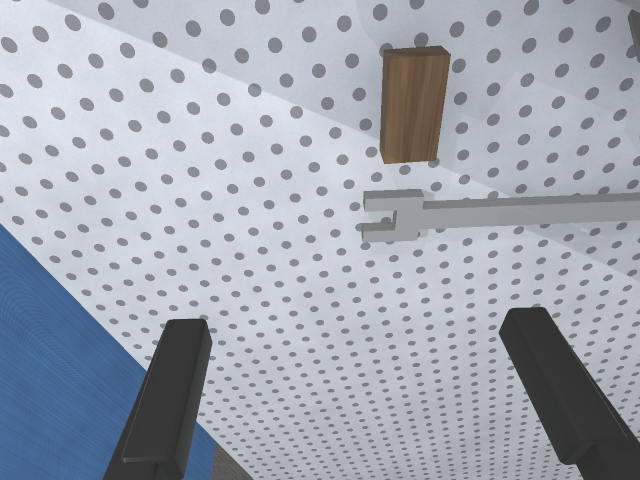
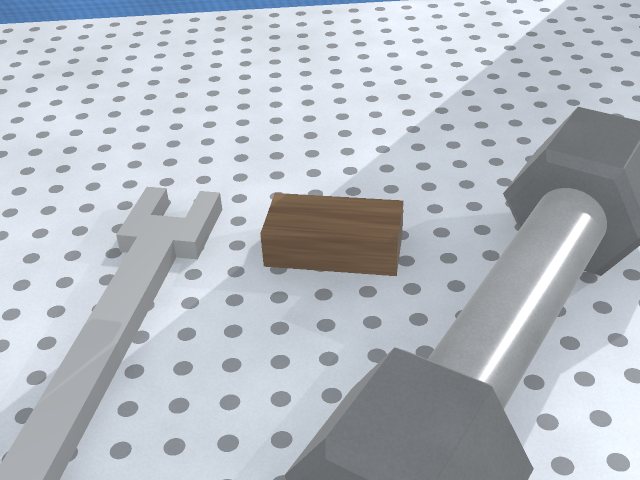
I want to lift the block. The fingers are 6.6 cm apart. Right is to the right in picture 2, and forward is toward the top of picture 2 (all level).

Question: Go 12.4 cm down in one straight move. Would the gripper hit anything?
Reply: Yes.
